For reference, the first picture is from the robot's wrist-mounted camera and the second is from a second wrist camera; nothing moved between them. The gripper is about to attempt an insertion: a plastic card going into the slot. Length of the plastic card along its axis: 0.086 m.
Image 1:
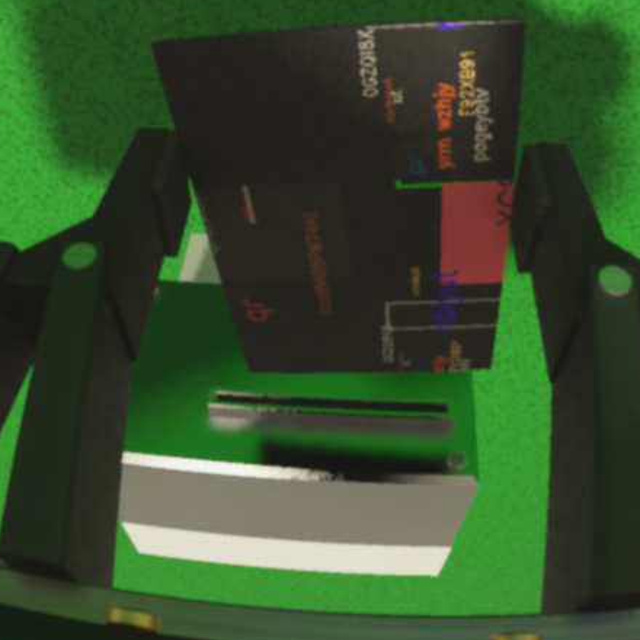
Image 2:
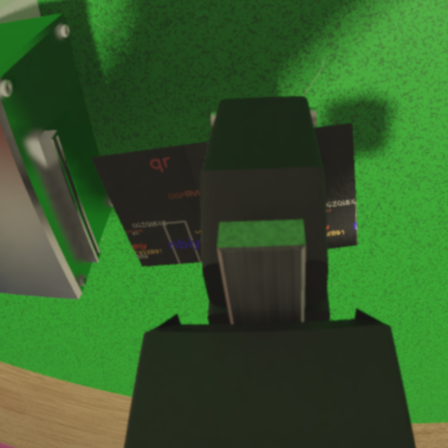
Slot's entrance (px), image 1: (331, 404)
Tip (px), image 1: (369, 371)
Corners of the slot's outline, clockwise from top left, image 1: (218, 392), (446, 404), (447, 412), (216, 400)
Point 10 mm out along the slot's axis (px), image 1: (332, 381)
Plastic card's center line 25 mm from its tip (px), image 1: (363, 301)
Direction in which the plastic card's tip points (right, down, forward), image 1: [0.14, 0.73, 0.67]
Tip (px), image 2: (118, 217)
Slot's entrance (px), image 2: (78, 202)
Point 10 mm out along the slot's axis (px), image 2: (103, 202)
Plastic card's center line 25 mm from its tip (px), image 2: (182, 211)
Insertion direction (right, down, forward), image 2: [-1.00, 0.04, 0.00]
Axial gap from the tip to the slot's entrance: 13.5 mm
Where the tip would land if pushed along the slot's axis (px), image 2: (85, 217)
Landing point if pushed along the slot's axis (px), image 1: (366, 402)
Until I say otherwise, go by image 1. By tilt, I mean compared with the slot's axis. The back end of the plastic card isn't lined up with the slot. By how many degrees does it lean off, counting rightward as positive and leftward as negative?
-6°
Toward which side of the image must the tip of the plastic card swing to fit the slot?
Left
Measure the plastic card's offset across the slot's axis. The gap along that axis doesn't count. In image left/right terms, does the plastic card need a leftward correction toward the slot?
Yes
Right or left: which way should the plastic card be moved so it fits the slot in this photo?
left
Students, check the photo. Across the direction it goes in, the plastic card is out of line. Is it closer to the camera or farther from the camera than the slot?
Farther
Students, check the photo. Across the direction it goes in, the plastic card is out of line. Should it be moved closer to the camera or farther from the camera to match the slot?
Closer
